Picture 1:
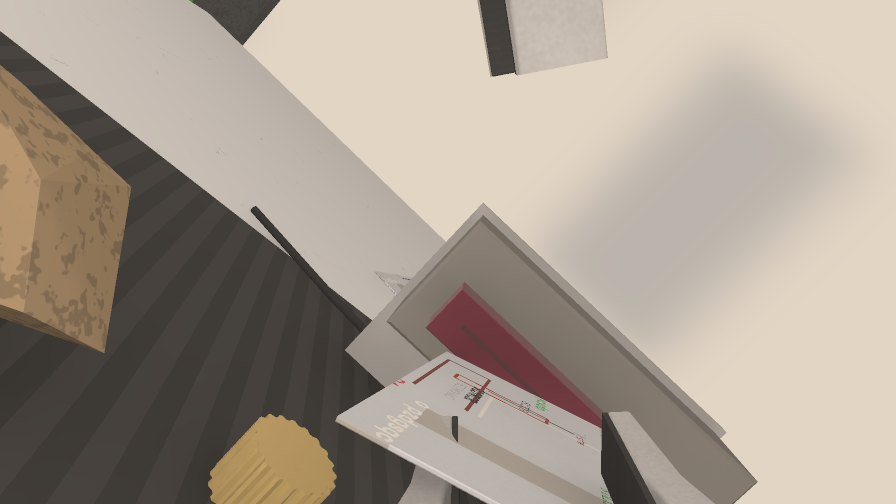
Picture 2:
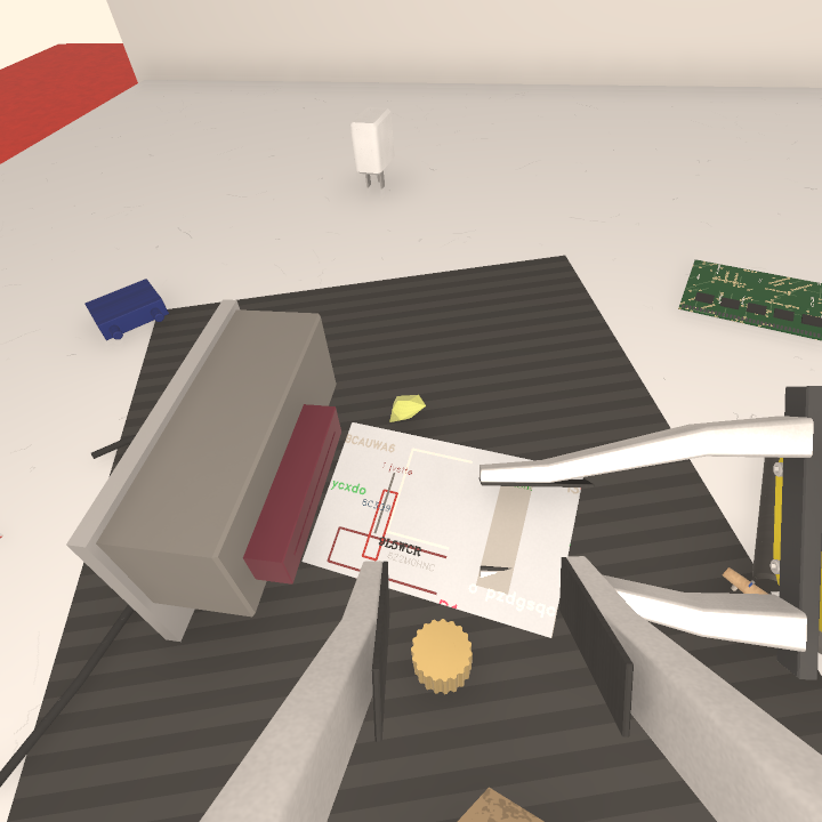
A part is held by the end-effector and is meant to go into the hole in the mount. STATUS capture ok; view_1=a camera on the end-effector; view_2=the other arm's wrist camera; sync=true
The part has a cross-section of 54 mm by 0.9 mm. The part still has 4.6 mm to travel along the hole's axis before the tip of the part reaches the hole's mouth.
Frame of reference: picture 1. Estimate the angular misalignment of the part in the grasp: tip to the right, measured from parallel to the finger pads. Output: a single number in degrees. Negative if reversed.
10
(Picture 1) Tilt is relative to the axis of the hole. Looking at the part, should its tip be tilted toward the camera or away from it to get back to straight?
toward
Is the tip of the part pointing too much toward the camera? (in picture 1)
No
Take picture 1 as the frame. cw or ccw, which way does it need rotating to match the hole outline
cw
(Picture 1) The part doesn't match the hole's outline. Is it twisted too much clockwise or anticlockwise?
anticlockwise
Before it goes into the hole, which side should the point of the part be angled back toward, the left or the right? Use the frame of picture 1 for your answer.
It should be angled back toward the left.
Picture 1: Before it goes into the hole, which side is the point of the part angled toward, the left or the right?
It's angled toward the right.
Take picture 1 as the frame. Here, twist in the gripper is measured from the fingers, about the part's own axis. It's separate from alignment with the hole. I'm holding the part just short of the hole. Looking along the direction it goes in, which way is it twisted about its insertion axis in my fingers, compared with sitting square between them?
Clockwise
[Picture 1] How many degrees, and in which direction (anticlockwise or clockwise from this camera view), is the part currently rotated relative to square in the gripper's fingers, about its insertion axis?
26°, clockwise
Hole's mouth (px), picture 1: (532, 391)
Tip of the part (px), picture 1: (533, 396)
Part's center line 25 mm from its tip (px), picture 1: (528, 415)
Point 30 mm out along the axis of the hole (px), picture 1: (539, 434)
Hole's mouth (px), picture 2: (316, 488)
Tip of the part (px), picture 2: (328, 488)
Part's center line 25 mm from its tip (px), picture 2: (391, 505)
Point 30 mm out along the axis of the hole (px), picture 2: (396, 496)
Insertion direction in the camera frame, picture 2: [-0.98, -0.07, 0.17]
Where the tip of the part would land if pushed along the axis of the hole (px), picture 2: (316, 487)
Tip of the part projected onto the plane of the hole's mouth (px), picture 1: (532, 390)
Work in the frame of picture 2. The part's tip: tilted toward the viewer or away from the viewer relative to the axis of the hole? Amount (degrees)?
8° away
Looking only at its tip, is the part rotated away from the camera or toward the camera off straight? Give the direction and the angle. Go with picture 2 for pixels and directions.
Away from the camera, 8°
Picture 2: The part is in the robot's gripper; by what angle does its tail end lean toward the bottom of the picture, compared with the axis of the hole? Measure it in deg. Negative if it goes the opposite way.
8
